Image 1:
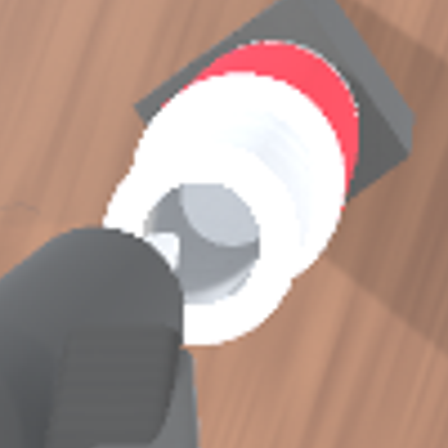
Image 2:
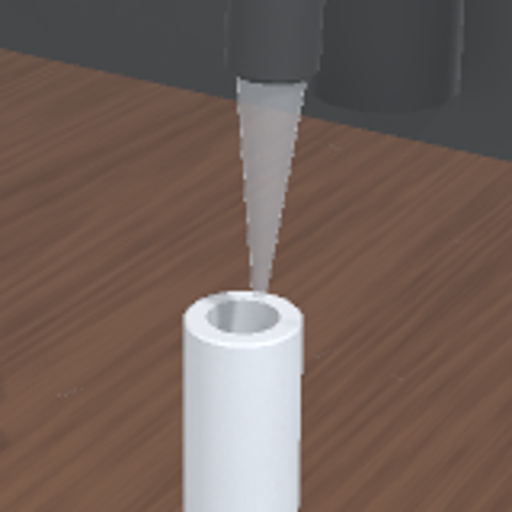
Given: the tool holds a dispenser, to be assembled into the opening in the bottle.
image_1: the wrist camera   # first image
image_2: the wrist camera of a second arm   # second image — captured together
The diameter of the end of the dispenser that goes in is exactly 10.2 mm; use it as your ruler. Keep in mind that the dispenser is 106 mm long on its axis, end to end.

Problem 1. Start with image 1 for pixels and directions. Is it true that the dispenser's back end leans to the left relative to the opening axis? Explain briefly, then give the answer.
Tip at (168, 244)
50 mm back along its center line: (62, 354)
If it were straight, that would be at (89, 353)
The difference has a component of 27.2 px to the left
At about 14.39 px/mm, that's 27.2 / 14.39 = 1.9 mm
Its back end leans asin(1.9 / 50) = 2° that way, so its tip points to the right
Final answer: Yes

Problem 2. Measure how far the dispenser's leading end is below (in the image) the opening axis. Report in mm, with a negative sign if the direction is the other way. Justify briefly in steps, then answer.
Tip at (168, 244), opening at (200, 242)
Gap along the axis ≈ 4.1 mm
Pushed straight in, it lands at (173, 237)
Its miss has a component of 5.4 px toward the top of the picture
Scale that way ≈ 11.32 px/mm
Offset = 5.4 / 11.32 = 0.5 mm
Final answer: -0.5

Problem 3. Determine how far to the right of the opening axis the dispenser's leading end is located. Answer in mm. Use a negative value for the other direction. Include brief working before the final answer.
Tip at (168, 244), opening at (200, 242)
Gap along the axis ≈ 4.1 mm
Pushed straight in, it lands at (173, 237)
Its miss has a component of 27.3 px to the left
Scale that way ≈ 10.93 px/mm
Offset = 27.3 / 10.93 = 2.5 mm
Final answer: -2.5

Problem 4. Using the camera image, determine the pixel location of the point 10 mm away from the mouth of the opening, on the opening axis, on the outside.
(189, 260)

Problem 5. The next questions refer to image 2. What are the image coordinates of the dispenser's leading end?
(259, 295)

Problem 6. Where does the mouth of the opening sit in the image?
(243, 316)

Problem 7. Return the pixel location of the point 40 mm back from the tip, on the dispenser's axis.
(273, 41)

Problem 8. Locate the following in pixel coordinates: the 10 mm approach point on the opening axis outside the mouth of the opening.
(243, 256)

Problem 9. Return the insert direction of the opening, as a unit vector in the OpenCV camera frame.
[-0.03, 0.93, 0.36]

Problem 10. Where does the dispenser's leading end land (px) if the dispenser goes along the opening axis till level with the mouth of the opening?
(258, 319)
